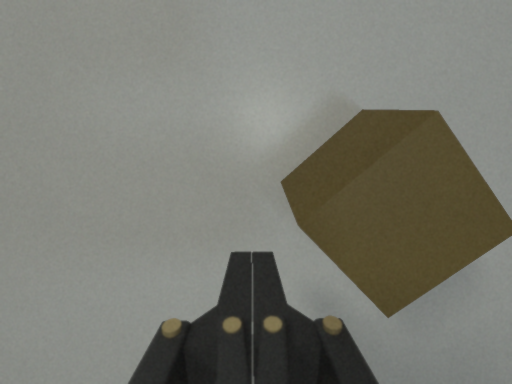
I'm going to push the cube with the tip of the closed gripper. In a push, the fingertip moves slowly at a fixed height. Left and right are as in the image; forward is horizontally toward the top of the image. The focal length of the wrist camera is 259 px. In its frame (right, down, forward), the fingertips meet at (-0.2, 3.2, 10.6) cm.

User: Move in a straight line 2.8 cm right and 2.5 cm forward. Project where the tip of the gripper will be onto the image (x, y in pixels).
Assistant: (324, 212)

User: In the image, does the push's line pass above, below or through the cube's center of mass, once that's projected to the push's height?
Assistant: Above it

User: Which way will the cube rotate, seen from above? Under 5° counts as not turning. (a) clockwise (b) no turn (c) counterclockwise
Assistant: a
